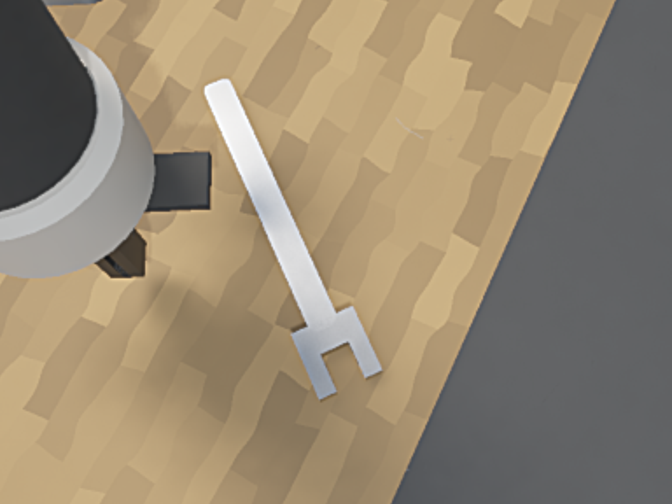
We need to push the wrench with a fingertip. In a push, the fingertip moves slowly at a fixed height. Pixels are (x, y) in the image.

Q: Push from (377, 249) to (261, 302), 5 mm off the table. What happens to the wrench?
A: It slides, and turns clockwise by about 25° (seen from above).
